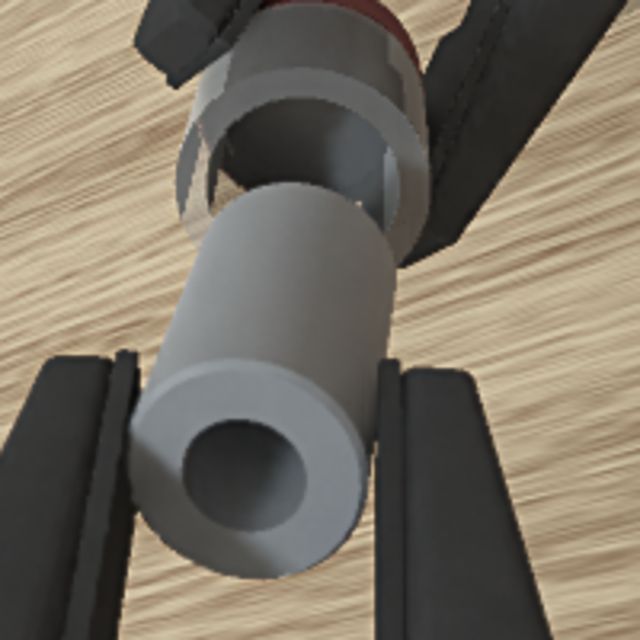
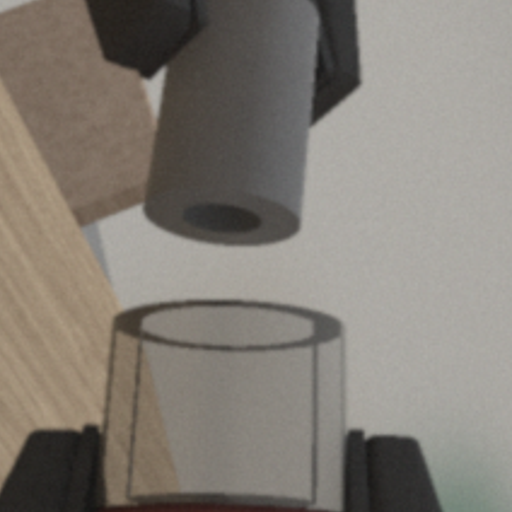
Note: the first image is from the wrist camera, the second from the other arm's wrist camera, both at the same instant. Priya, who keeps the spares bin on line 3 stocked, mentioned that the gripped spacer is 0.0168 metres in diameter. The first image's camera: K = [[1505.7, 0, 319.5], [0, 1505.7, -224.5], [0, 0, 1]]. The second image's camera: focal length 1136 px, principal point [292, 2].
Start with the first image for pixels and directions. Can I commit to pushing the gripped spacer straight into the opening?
Not yet. Tilt the gripped spacer's rear end 5° to the right, pivoting on its leading end. Move the gripped spacer 2.0 mm nearer to the camera. Then push it straight in.
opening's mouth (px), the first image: [302, 187]
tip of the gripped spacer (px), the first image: [296, 275]
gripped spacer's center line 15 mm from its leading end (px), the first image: [268, 381]
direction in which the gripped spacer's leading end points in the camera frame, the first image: [0.12, -0.20, 0.97]
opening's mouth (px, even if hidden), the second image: [229, 327]
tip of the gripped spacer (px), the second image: [221, 218]
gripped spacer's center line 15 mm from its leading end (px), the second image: [237, 92]
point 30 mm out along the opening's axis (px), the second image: [241, 55]
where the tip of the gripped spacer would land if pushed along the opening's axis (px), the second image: [216, 330]
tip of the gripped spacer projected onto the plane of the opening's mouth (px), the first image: [302, 208]
